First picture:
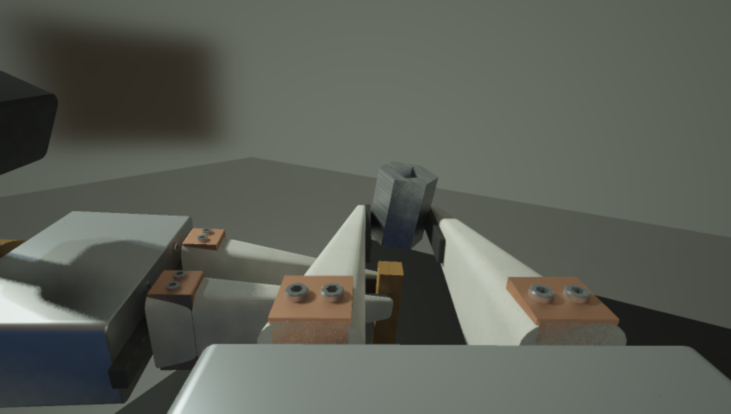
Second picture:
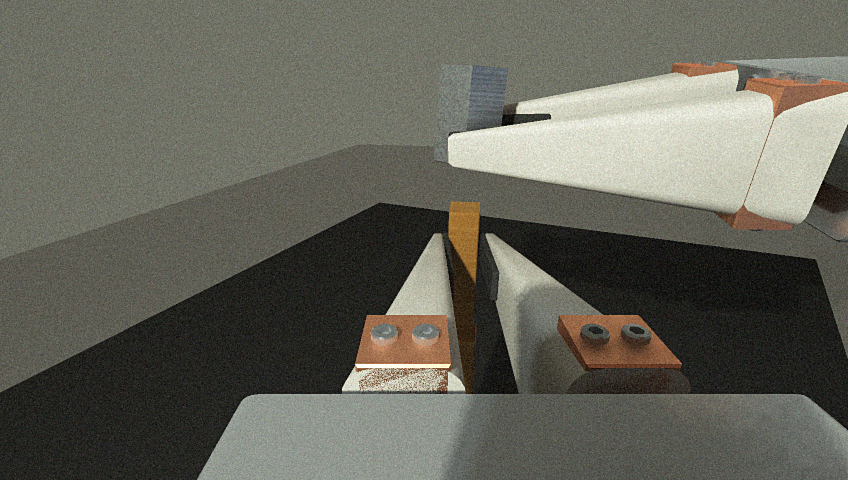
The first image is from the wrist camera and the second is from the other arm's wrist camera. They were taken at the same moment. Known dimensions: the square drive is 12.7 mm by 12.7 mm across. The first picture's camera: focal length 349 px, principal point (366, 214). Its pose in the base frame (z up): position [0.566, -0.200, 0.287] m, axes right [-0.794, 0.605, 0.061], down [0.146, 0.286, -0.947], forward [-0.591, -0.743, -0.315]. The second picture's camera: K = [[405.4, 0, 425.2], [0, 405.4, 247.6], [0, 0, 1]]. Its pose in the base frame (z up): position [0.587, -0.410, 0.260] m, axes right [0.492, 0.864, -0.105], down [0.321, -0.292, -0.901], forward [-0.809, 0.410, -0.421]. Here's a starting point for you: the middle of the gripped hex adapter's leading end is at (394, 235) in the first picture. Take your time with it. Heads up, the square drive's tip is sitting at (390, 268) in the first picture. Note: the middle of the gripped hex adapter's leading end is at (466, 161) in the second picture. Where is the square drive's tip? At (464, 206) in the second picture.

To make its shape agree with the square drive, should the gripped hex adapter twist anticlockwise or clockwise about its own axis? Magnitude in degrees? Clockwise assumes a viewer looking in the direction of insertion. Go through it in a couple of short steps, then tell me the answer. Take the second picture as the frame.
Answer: Across its leading end, its midline runs from (435, 161) to (494, 161)
Matched to the square drive, that would run from (433, 158) to (498, 163)
So it's rolled about 27° anticlockwise
Answer: 27° clockwise

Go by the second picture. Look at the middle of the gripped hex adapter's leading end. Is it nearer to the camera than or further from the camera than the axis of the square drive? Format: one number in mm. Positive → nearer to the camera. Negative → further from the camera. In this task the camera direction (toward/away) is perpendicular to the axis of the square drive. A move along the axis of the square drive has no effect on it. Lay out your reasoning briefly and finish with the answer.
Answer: The second picture: leading end at (466, 161), square drive at (464, 206)
The first picture: leading end at (394, 235), square drive at (390, 268)
Let g be the gap along the axis, d the offset away from the second picture's camera, and s the offset to the right in the second picture
s ≈ -0.2 mm
In the second picture it looks 18.3 mm out along the axis: 0.94 g + 0.34 d = 18.3
In the first picture it looks 0.4 mm across the axis (right is positive): 0.99 d + 0.15 s = 0.4
Solving: g = 19.3 mm, d = 0.4 mm
Answer: -0.4

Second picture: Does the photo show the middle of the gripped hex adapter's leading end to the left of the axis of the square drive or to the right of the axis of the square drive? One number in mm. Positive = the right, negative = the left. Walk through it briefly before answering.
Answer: Leading end at (466, 161), square drive at (464, 206)
Gap along the axis ≈ 19.3 mm
Pushed straight on, it lands at (464, 206)
Its miss has a component of 0.6 px to the left
Scale that way ≈ 2.38 px/mm
Offset = 0.6 / 2.38 = 0.3 mm
Answer: -0.3

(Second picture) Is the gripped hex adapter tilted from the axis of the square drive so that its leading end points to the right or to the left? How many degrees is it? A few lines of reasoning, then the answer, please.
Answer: Leading end at (466, 161)
30 mm back along its center line: (473, 80)
If it were straight, that would be at (469, 80)
The difference has a component of 4.8 px to the right
At about 2.7 px/mm, that's 4.8 / 2.7 = 1.8 mm
Its rear end leans asin(1.8 / 30) = 3° that way, so its leading end points to the left
Answer: 3° left

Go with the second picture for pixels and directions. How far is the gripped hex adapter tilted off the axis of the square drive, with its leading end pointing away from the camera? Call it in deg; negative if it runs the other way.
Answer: -5

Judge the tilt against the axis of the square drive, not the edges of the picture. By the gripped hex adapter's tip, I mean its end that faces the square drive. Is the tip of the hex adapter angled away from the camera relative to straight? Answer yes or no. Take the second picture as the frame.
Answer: no
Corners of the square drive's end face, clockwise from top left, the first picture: (378, 261), (401, 262), (403, 275), (379, 274)
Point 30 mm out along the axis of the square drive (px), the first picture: (396, 216)
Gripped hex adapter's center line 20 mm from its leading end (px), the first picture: (402, 199)
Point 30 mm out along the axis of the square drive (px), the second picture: (467, 134)
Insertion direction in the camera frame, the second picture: [0.01, 0.90, 0.44]
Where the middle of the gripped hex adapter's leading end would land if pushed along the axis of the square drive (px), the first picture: (391, 267)

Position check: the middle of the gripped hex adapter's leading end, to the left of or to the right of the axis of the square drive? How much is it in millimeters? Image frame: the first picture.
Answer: 0.4 mm right
